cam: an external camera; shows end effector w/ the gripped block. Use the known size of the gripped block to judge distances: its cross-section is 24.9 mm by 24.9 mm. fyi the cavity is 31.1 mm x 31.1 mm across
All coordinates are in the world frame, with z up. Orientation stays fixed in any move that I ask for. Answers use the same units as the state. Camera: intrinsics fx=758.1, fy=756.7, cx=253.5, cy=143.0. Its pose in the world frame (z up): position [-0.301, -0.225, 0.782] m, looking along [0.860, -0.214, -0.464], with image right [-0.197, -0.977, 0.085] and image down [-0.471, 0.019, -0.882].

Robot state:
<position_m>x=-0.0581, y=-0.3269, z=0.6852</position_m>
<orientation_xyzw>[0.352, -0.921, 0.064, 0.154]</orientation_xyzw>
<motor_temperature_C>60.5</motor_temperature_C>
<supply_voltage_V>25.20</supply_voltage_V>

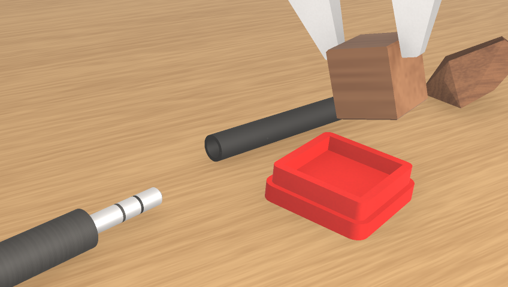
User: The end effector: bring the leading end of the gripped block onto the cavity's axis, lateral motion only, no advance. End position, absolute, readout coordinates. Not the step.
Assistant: x=-0.0747, y=-0.3085, z=0.6852
